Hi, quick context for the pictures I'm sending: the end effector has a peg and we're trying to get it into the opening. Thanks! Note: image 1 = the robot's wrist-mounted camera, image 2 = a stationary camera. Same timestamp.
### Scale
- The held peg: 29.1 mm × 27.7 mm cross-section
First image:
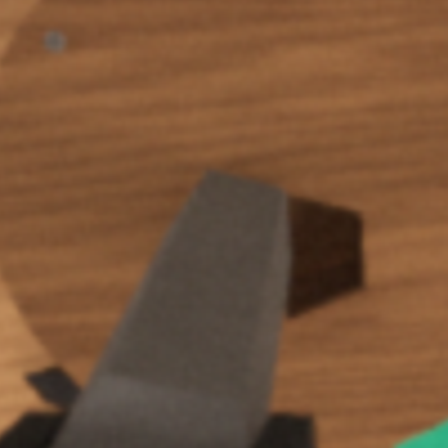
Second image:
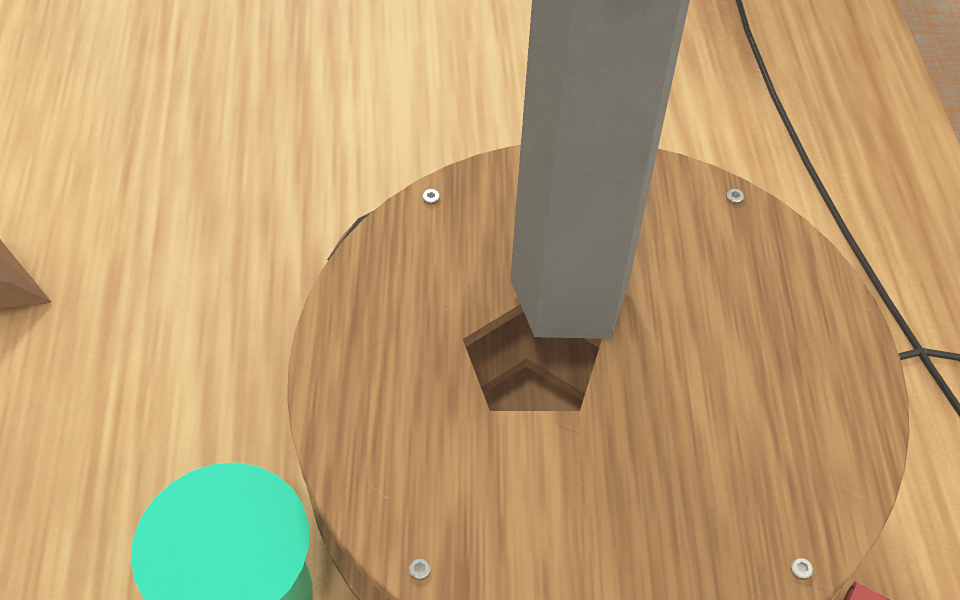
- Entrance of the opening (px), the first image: (305, 255)
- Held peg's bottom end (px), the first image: (234, 227)
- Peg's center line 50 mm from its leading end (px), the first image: (212, 295)
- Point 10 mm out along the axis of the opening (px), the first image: (306, 268)
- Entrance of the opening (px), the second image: (533, 358)
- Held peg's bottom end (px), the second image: (570, 296)
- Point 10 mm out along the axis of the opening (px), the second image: (534, 334)
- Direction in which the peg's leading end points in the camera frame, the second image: [-0.02, 0.61, 0.79]
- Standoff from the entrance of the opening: 0.29 cm
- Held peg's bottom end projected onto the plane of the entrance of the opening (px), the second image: (569, 303)
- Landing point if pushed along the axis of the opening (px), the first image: (235, 223)
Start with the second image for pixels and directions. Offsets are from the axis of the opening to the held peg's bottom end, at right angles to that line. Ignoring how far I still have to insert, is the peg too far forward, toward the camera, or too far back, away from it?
It's too far back.
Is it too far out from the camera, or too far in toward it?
Too far out from the camera, 16.8 mm.
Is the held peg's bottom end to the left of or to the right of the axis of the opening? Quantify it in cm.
Right, 0.75 cm
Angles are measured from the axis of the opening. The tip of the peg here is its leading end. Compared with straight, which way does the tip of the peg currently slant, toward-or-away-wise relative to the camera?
Toward the camera
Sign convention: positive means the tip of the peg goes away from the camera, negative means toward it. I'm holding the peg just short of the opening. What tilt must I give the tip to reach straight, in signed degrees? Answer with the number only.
2.7
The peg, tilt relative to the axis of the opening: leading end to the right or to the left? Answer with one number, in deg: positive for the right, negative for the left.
-1.2
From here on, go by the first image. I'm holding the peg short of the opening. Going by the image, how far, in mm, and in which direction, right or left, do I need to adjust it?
16.8 mm, right
